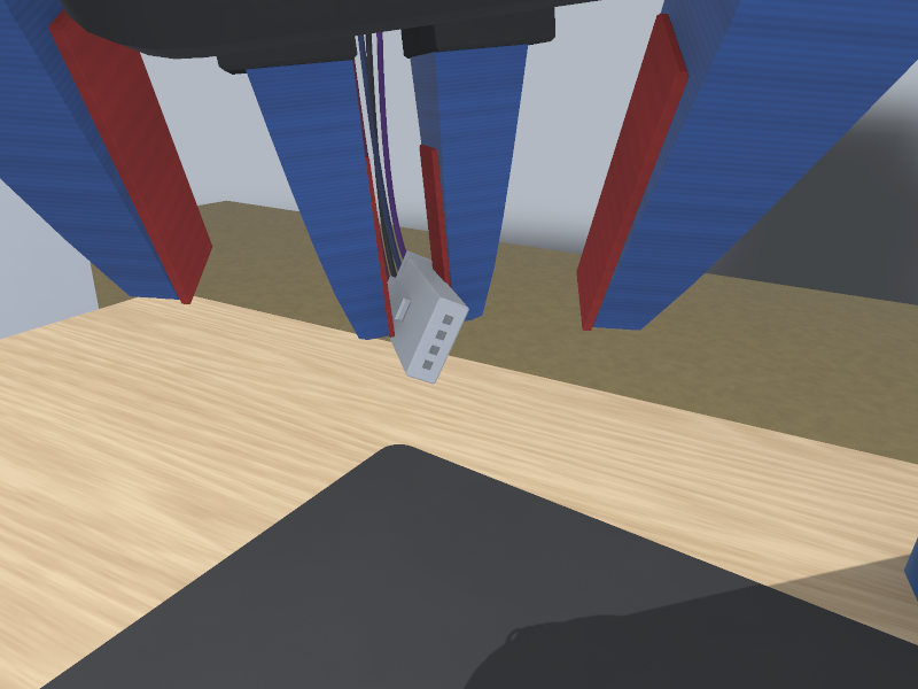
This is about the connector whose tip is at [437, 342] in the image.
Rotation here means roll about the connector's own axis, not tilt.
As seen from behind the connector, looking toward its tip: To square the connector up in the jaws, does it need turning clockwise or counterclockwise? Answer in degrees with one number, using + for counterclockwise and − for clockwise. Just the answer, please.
-30.1
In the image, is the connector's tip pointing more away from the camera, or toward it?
Toward
